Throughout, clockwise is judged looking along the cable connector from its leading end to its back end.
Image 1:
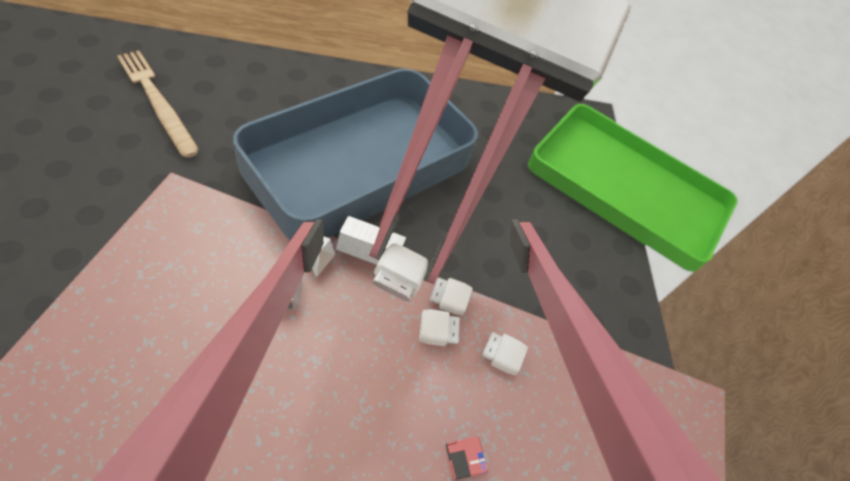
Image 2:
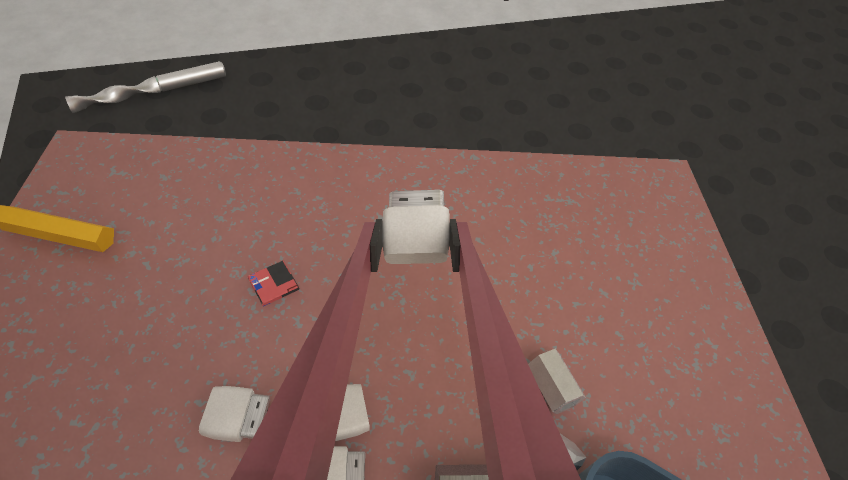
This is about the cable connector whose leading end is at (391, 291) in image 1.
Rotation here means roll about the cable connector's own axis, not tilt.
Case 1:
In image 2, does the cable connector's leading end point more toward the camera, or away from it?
away
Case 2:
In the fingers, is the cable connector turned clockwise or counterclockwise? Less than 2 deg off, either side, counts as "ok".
clockwise
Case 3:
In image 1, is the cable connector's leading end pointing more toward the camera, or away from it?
toward
